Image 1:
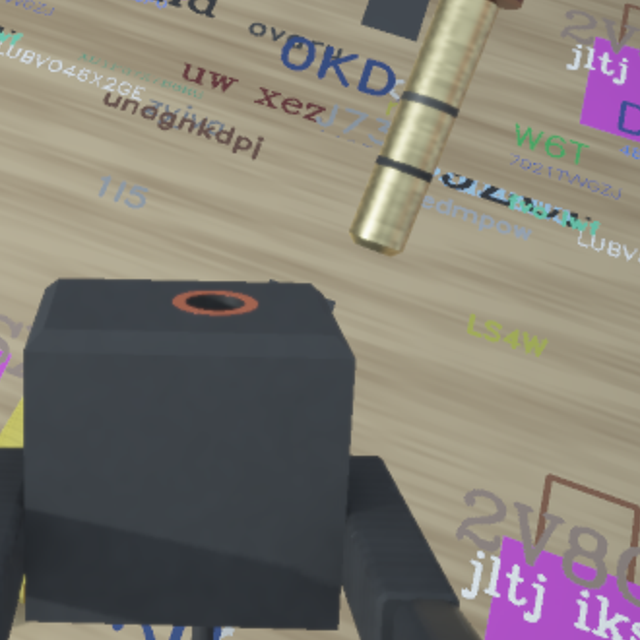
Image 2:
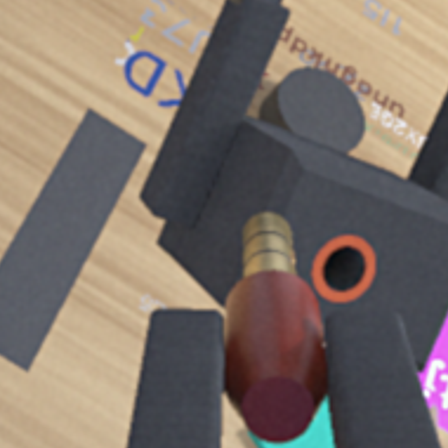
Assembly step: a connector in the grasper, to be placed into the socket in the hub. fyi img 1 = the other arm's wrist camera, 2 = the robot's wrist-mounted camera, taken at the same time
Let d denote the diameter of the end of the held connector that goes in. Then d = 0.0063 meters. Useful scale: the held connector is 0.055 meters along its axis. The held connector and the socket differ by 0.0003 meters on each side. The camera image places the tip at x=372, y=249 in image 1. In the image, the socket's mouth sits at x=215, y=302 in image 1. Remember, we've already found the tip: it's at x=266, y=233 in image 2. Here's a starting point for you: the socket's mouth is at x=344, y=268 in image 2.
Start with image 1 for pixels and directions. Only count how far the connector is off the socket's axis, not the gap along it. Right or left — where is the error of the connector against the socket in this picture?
Right
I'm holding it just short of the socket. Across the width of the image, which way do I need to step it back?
To the left.
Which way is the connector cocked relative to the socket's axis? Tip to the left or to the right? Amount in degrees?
18° left
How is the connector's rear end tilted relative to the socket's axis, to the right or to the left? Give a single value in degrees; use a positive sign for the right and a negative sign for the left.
18
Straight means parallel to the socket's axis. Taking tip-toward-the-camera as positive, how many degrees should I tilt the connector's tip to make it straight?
-11 degrees
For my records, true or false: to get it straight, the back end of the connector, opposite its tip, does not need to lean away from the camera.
True
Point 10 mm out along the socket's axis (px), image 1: x=217, y=217
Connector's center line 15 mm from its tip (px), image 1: x=422, y=122
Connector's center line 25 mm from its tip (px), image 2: x=270, y=298
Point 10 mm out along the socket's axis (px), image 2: x=375, y=292
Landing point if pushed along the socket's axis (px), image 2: x=247, y=218
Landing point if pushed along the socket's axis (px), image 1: x=368, y=311
